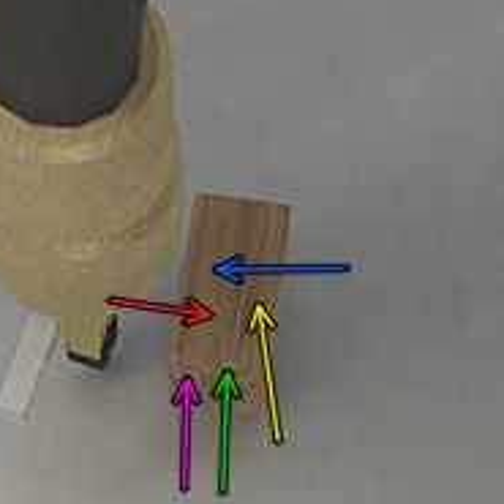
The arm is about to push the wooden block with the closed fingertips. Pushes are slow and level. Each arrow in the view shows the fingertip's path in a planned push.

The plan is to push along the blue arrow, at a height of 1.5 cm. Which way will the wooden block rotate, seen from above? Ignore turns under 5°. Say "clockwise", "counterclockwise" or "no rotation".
counterclockwise
